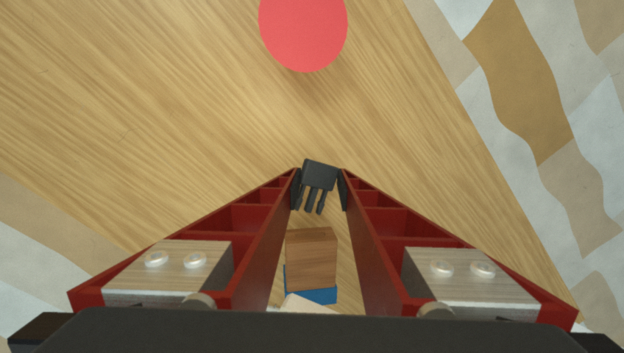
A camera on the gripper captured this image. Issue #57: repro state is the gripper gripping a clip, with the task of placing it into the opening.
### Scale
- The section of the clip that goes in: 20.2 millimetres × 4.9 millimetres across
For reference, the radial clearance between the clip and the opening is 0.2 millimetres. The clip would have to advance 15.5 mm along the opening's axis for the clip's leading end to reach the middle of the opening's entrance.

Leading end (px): [307, 211]
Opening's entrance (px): [310, 234]
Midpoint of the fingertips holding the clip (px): [318, 176]
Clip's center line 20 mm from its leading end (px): [316, 183]
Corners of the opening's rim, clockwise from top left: [294, 233], [324, 231], [325, 235], [295, 237]
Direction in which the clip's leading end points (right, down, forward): [-0.30, 0.94, 0.13]
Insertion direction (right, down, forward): [-0.02, 0.96, 0.29]
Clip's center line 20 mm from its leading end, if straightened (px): [307, 183]
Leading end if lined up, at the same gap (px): [310, 213]
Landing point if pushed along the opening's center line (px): [306, 232]

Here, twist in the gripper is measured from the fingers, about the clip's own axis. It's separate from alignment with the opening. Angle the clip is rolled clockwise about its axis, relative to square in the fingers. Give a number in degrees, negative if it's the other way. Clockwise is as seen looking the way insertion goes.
-22

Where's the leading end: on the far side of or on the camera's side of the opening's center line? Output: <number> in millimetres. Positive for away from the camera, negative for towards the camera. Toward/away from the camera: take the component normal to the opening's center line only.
3

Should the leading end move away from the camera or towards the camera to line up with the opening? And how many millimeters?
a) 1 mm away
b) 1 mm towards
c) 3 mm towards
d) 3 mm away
c

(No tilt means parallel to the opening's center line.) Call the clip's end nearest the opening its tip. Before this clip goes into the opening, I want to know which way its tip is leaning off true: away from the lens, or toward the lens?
Toward the lens

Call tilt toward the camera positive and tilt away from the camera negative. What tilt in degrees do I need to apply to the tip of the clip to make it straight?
-9°

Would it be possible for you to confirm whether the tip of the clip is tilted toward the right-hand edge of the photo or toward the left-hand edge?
It is tilted toward the left-hand edge.

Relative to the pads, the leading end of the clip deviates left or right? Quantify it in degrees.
16° left

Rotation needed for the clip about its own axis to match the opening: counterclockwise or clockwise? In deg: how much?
9° clockwise
